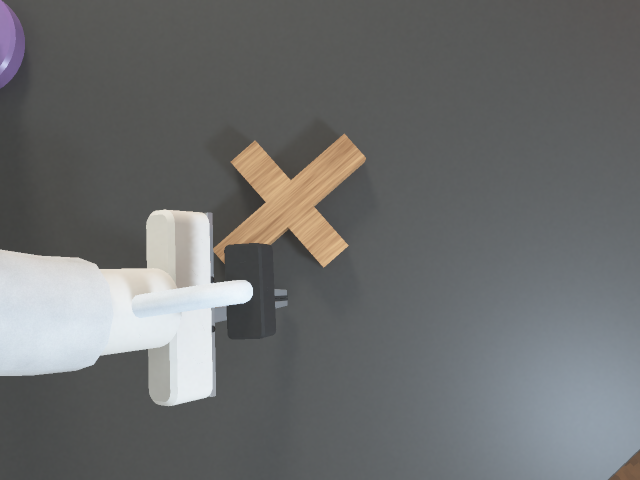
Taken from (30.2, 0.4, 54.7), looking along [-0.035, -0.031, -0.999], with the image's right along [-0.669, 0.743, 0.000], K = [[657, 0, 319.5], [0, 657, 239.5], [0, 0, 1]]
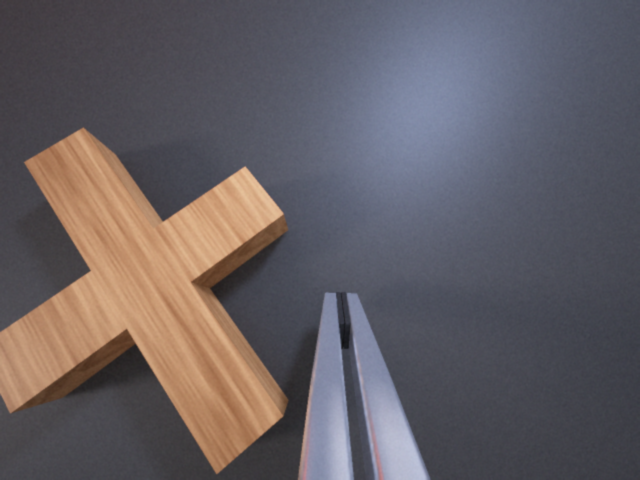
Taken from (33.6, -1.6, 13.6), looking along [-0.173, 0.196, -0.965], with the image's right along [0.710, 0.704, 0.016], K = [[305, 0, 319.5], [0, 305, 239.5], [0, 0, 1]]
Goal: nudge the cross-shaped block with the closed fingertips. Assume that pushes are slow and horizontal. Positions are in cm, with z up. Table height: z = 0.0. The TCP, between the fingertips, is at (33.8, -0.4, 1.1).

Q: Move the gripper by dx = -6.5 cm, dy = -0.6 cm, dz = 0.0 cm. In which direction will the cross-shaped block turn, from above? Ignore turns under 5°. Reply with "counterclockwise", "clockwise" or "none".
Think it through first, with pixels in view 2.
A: The push goes from (340, 303) to (222, 206).
In view 2, it goes mostly left.
The center of mass is at (155, 280).
The push's line passes above the center of mass.
Pushing left, above the center of mass, turns it counterclockwise.
Answer: counterclockwise

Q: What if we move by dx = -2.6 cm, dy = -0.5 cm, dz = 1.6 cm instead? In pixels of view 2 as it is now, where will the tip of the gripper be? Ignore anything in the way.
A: (283, 259)
